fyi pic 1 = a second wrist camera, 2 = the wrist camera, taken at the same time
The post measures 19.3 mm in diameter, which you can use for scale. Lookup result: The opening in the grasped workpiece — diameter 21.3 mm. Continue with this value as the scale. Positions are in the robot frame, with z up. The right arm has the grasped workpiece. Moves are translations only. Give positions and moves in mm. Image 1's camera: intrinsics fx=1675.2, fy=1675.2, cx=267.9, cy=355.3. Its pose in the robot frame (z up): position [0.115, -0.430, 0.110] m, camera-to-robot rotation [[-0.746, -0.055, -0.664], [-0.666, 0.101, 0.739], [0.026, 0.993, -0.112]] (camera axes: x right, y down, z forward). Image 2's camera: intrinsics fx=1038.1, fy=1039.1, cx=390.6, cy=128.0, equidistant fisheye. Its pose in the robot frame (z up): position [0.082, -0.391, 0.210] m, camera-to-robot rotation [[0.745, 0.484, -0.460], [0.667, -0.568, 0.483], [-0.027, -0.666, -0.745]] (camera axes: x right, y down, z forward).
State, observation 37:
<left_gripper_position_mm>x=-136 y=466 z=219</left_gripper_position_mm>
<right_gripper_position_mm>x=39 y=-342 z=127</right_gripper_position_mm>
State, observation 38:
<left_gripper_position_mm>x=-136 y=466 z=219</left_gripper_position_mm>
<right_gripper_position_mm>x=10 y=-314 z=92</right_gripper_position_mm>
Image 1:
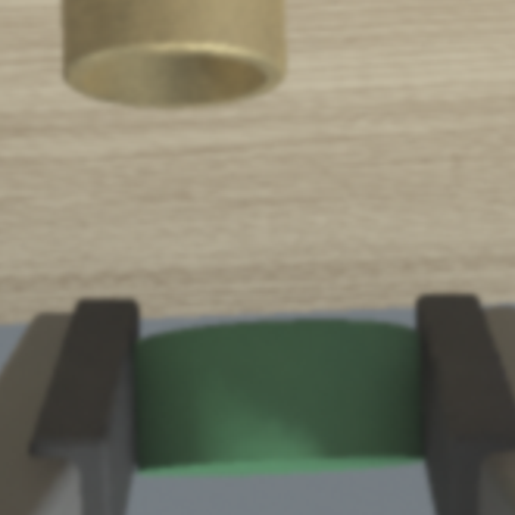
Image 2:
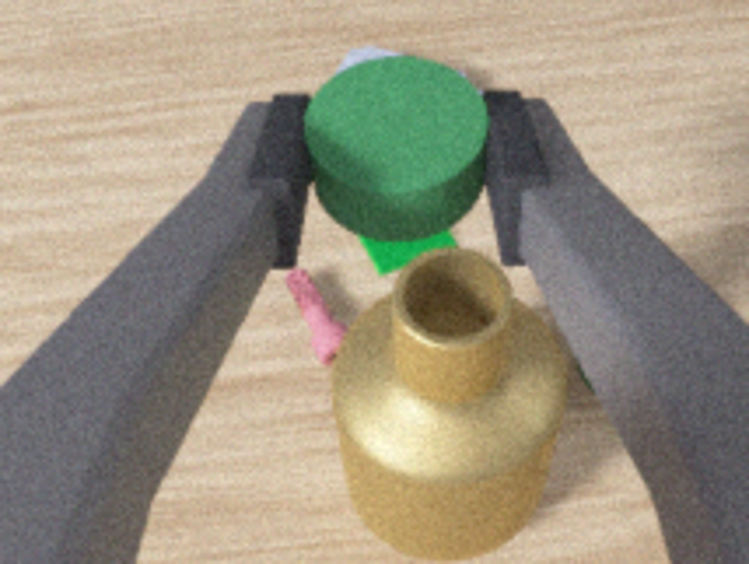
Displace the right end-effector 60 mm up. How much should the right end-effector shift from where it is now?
x=0 y=0 z=60

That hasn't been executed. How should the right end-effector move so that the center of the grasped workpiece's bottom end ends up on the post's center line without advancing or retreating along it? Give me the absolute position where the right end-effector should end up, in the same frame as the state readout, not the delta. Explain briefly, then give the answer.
Now at x=10 y=-314 z=92
Move by x=11 y=0 z=0
x: 10 + 11 = 21
y: -314 + 0 = -314
z: 92 + 0 = 92
Answer: x=21 y=-314 z=92
